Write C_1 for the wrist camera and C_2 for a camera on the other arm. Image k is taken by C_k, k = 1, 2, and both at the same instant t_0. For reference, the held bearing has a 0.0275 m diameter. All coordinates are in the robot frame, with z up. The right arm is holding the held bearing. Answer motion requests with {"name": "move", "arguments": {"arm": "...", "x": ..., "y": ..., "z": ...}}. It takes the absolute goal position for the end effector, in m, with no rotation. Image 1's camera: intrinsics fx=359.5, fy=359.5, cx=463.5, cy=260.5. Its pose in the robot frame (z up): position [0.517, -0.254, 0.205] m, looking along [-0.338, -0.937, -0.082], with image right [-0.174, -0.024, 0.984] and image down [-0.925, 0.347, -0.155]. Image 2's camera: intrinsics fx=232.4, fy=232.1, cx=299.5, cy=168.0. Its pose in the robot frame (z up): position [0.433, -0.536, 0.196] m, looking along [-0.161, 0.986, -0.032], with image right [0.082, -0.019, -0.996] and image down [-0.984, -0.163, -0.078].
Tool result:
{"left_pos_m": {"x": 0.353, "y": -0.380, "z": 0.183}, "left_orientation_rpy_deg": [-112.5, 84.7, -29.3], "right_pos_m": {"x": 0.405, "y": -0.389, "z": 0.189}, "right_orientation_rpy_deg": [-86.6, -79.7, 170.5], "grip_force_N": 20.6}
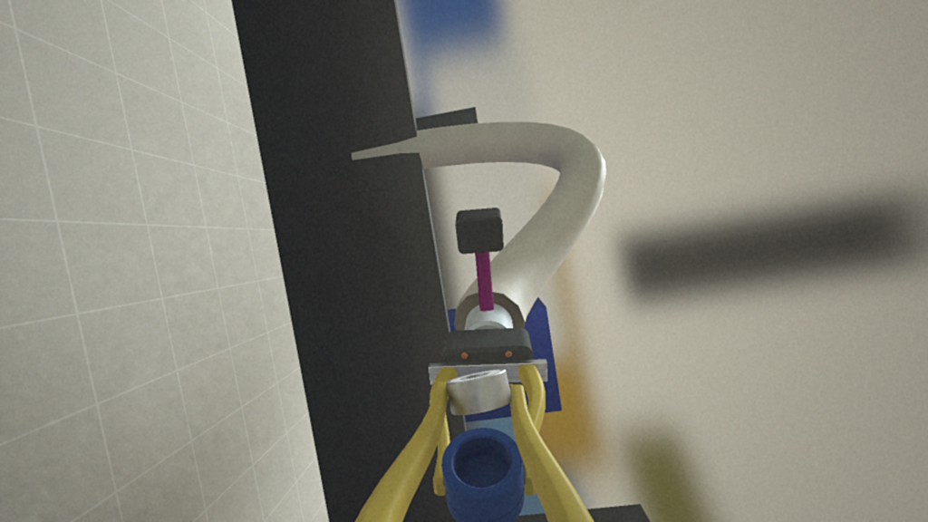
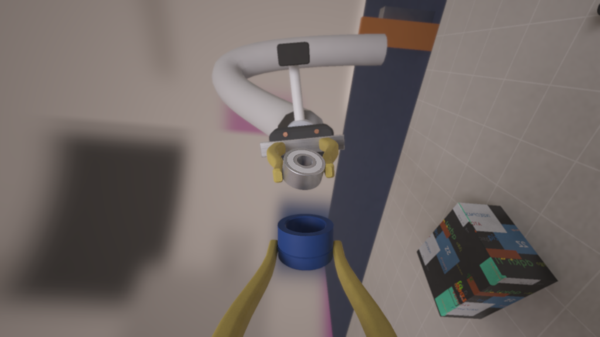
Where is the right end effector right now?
{"x": 0.405, "y": -0.389, "z": 0.189}
